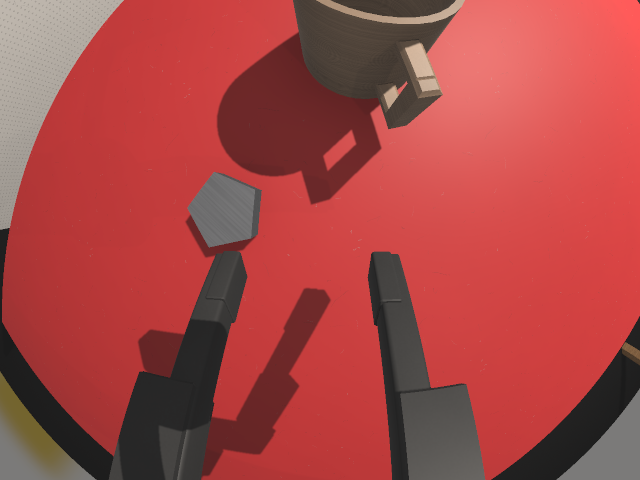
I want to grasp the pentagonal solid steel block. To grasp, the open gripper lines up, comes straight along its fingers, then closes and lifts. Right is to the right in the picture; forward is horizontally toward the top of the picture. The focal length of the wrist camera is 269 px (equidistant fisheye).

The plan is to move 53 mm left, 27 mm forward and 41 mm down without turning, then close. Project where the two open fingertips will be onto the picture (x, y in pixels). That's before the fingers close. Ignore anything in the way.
(187, 208) and (273, 205)

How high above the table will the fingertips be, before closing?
12 mm

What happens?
It's held firmly, and lifts cleanly.

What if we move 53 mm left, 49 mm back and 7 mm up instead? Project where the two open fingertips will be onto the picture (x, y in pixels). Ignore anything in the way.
(165, 344) and (264, 356)
